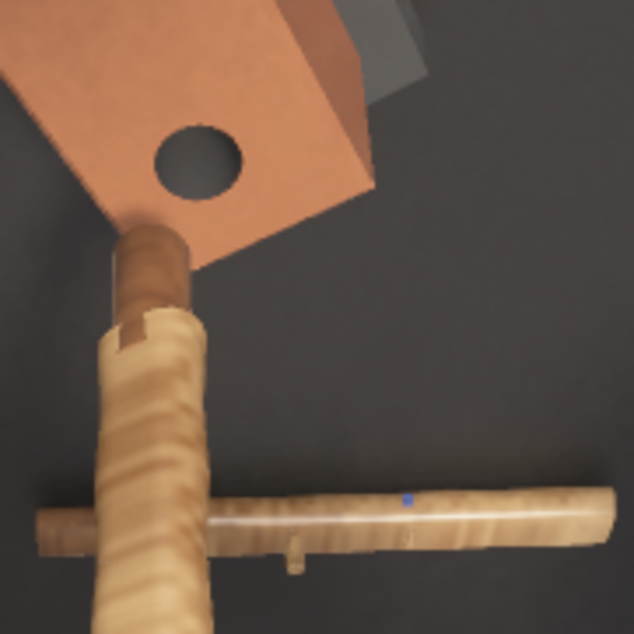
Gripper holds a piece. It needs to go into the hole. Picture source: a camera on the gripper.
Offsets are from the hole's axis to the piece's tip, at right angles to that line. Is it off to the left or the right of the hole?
left

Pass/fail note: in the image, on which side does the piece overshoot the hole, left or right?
Left

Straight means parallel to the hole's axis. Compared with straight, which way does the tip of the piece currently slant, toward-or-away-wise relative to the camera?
Away from the camera

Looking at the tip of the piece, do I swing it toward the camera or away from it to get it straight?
Toward

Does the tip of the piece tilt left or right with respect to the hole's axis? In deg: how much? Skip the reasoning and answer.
0.7° right

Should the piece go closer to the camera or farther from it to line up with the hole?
Closer

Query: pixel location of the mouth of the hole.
(198, 163)

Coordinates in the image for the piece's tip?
(151, 255)

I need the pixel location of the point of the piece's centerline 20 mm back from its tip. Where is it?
(151, 430)

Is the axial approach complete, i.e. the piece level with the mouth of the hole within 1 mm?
No

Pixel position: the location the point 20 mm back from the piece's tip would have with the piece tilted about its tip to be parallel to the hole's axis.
(155, 440)

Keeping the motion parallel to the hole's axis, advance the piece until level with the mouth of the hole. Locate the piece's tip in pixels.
(150, 198)
